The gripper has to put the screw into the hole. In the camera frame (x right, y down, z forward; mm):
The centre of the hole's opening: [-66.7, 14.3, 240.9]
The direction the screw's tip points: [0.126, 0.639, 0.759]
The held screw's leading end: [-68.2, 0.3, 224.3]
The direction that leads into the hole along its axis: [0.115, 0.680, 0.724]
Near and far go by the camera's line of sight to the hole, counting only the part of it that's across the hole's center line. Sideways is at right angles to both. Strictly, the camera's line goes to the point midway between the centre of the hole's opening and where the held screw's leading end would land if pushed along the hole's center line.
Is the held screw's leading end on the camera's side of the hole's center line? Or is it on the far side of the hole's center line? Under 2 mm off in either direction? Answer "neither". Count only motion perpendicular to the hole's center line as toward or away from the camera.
neither
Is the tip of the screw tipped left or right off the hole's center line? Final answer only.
Right
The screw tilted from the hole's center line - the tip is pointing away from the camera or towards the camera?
Away
